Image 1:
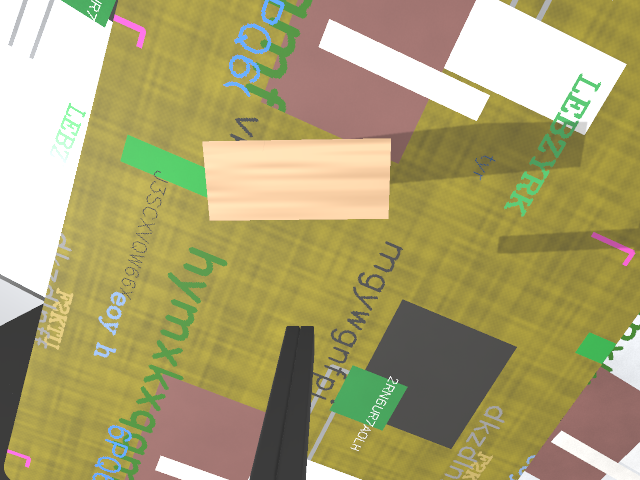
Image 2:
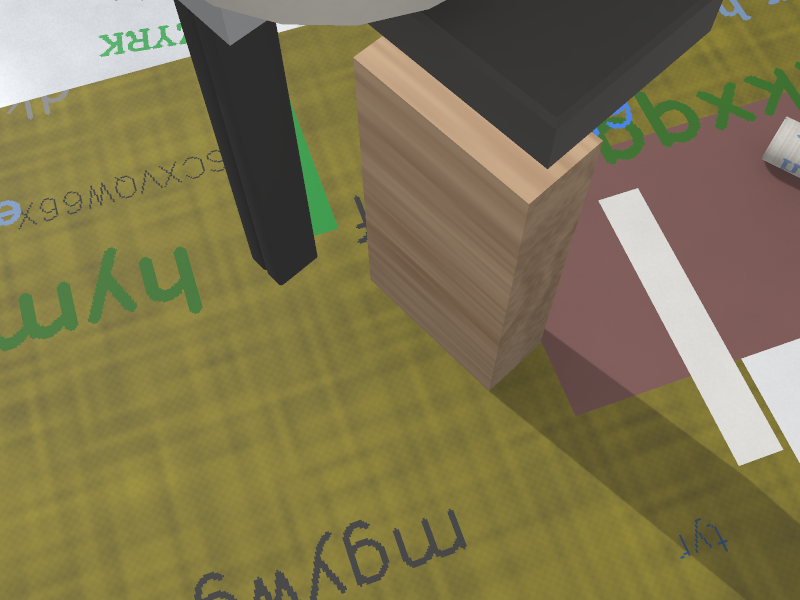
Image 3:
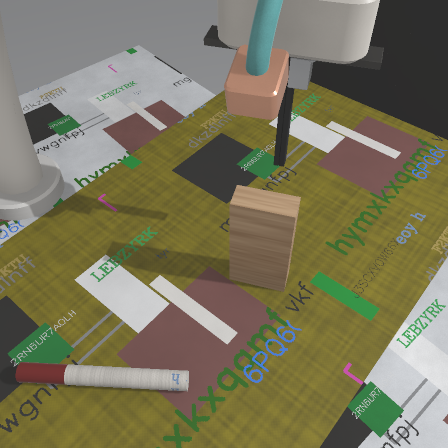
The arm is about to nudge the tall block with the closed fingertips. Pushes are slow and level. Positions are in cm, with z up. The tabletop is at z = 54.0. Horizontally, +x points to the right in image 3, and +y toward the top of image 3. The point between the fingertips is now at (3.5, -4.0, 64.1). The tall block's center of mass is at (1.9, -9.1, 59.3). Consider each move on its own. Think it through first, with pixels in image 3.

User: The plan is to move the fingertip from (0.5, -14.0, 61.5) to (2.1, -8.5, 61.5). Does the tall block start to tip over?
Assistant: Center of mass: (262, 241)
Path: (249, 271) to (265, 220)
The push is 7.5 cm up, and the edge of the base is 1.2 cm past the center of mass.
Tipping takes table friction over about 0.2, and most tables have more.
Answer: Yes.

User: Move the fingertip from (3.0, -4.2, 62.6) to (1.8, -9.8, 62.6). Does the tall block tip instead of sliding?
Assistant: Center of mass: (262, 241)
Path: (273, 176) to (262, 223)
The push is 8.6 cm up, and the edge of the base is 1.2 cm past the center of mass.
Tipping takes table friction over about 0.1, and most tables have more.
Answer: Yes.
